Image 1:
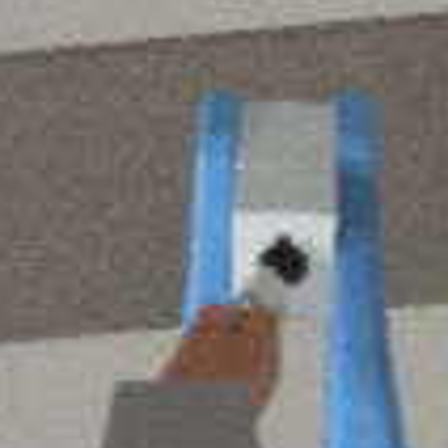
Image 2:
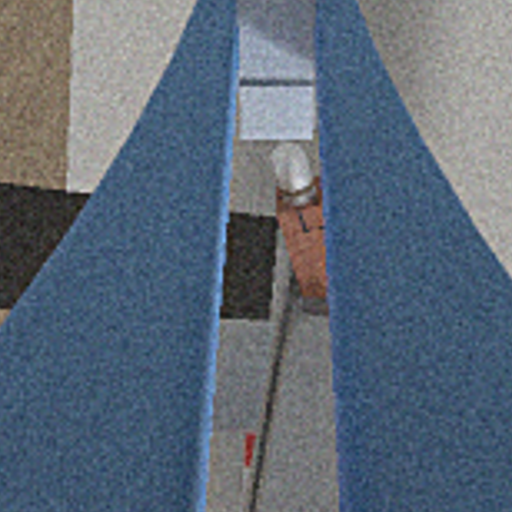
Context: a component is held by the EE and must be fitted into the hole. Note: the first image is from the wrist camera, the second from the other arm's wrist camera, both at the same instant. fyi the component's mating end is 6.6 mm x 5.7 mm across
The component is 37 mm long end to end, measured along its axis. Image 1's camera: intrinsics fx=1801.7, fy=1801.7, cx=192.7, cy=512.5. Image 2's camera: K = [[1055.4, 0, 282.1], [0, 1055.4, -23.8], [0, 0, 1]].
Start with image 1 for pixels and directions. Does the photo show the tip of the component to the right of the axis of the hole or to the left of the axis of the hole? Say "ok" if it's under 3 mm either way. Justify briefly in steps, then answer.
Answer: Leading end at (266, 294), hole at (283, 265)
Gap along the axis ≈ 8.7 mm
Pushed straight in, it lands at (269, 252)
Its miss has a component of 14.5 px to the left
Scale that way ≈ 8.94 px/mm
Offset = 14.5 / 8.94 = 1.6 mm
Final answer: ok
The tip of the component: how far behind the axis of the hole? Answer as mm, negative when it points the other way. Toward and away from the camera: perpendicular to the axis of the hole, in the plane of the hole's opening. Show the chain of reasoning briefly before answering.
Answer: Image 1: leading end at (266, 294), hole at (283, 265)
Image 2: leading end at (286, 152), hole at (277, 115)
Let g be the gap along the axis, d the offset away from image 1's camera, and s the offset to the right in image 1
s ≈ -1.6 mm
In image 1 it looks 3.1 mm out along the axis: 0.52 g + 0.85 d + 0.01 s = 3.1
In image 2 it looks 6.2 mm out along the axis: 0.83 g + 0.56 d + 0.02 s = 6.2
Solving: g = 8.6 mm, d = -1.6 mm
Final answer: -1.6
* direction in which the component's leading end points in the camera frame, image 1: [0.32, -0.63, 0.71]
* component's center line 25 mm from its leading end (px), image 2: (322, 267)
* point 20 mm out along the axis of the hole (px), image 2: (277, 213)
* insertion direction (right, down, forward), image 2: [0.00, -0.89, -0.45]
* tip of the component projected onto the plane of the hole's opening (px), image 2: (286, 109)
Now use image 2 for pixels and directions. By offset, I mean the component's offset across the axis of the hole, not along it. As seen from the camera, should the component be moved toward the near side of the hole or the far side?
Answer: near
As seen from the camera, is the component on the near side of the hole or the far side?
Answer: far
